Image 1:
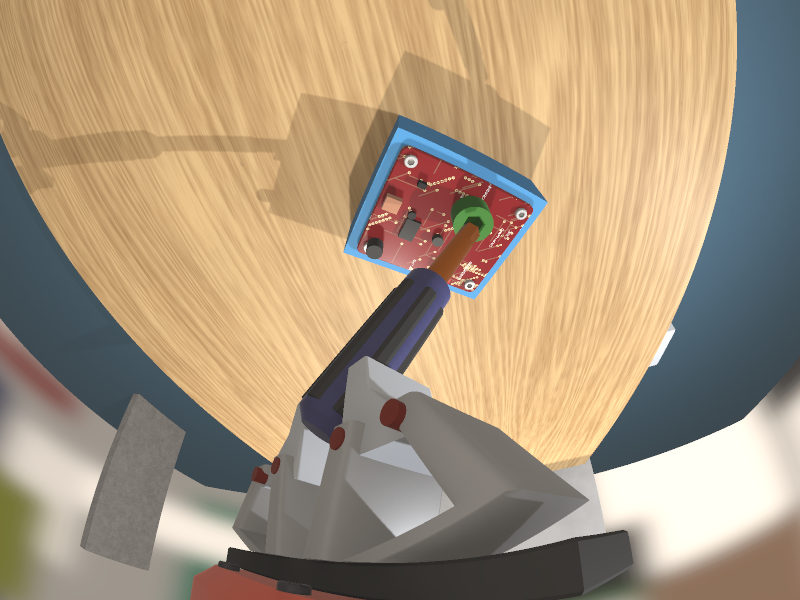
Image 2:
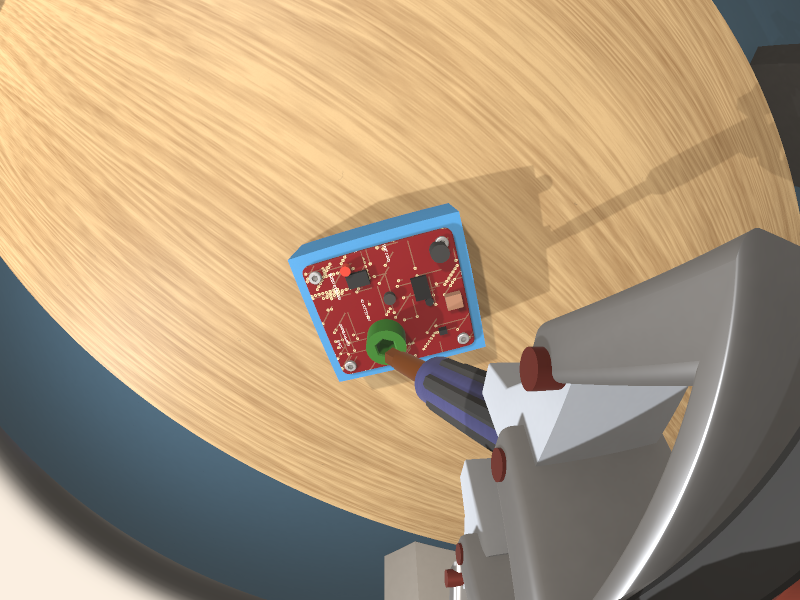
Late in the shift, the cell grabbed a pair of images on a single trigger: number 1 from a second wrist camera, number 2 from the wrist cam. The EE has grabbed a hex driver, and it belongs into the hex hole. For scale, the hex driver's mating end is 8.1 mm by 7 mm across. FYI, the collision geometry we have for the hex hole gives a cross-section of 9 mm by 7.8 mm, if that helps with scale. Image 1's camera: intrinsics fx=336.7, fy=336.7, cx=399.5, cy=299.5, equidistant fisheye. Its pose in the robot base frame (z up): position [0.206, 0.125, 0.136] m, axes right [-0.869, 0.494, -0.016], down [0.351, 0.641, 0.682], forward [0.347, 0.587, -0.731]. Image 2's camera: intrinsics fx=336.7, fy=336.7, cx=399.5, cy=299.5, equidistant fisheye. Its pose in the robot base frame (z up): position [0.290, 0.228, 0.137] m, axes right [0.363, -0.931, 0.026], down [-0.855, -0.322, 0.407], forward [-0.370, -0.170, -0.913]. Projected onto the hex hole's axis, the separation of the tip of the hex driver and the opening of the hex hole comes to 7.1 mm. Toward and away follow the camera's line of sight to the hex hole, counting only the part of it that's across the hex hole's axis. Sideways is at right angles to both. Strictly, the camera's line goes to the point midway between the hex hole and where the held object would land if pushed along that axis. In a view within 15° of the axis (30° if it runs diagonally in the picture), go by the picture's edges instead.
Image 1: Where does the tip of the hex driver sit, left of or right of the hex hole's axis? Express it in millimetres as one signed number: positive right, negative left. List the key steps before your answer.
Tip at (471, 230), hex hole at (473, 225)
Gap along the axis ≈ 7.1 mm
Pushed straight in, it lands at (468, 221)
Its miss has a component of 3.6 px left
Scale that way ≈ 2.32 px/mm
Offset = 3.6 / 2.32 = 1.6 mm
Final answer: -1.6
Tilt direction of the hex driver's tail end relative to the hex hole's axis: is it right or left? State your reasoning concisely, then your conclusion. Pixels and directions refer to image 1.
Tip at (471, 230)
50 mm back along its center line: (412, 308)
If it were straight, that would be at (495, 319)
The difference has a component of 77.7 px left
At about 3.31 px/mm, that's 77.7 / 3.31 = 23.5 mm
Its tail end leans asin(23.5 / 50) = 28° that way, so its tip points right
Final answer: left
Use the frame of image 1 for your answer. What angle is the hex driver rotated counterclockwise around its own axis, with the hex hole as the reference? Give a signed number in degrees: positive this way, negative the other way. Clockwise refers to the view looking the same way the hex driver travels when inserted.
-18
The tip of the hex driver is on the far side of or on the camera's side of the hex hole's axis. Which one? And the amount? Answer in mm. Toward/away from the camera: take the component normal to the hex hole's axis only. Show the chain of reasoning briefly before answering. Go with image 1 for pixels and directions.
Image 1: tip at (471, 230), hex hole at (473, 225)
Image 2: tip at (392, 356), hex hole at (386, 348)
Let g be the gap along the axis, d the offset away from image 1's camera, and s the offset to the right in image 1
s ≈ -1.6 mm
In image 1 it looks 1.8 mm out along the axis: 0.53 g + 0.85 d + 0.01 s = 1.8
In image 2 it looks 3.5 mm out along the axis: 0.53 g - 0.39 d + 0.75 s = 3.5
Solving: g = 7.2 mm, d = -2.3 mm
Final answer: 2.3 mm to the camera's side
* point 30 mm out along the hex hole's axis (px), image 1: (486, 267)
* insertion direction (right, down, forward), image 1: [0.02, -0.68, 0.73]
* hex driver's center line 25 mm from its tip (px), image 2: (417, 370)
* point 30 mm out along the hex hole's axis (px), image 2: (385, 392)
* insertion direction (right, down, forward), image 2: [-0.03, -0.41, 0.91]
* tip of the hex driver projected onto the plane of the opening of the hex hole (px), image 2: (392, 347)
